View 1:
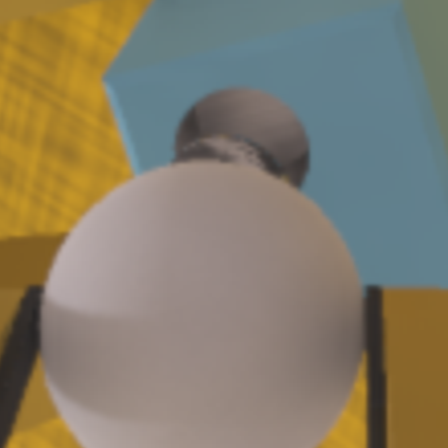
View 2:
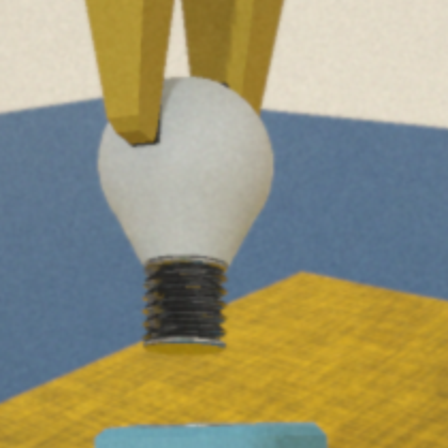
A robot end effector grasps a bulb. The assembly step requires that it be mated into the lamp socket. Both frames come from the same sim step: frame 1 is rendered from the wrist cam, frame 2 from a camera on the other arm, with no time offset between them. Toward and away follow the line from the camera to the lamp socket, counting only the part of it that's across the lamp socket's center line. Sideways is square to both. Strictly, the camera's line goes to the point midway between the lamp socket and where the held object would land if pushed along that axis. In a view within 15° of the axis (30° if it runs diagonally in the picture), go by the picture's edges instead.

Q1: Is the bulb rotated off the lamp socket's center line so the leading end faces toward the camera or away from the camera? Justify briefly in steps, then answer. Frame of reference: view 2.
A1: If it were straight, the bulb would be seen about 93° from end-on
It's seen about 99° from end-on
Its back end leans 99 - 93 = 6° away from the camera, so its leading end points toward the camera
So: Toward
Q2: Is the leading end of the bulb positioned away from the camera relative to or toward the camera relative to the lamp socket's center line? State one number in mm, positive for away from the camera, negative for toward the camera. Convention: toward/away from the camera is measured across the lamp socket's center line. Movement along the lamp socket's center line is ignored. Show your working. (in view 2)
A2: View 2: leading end at (184, 349), lamp socket at (186, 426)
View 1: leading end at (224, 194), lamp socket at (241, 152)
Let g be the gap along the axis, d the offset away from view 2's camera, and s the offset to the right in view 2
s ≈ -0.1 mm
In view 2 it looks 10.5 mm out along the axis: 1.0 g + 0.02 d = 10.5
In view 1 it looks 0.0 mm across the axis (right is positive): 0.73 d + 0.69 s = 0.0
Solving: g = 10.5 mm, d = 0.1 mm
So: 0.1
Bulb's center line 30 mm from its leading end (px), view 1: (200, 344)
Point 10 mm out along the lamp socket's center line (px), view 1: (225, 193)
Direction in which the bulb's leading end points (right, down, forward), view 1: [-0.01, -0.19, 0.98]
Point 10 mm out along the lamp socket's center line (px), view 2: (185, 353)
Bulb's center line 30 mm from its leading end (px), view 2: (187, 143)
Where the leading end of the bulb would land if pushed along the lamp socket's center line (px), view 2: (185, 426)
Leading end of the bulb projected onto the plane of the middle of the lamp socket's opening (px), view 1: (242, 151)
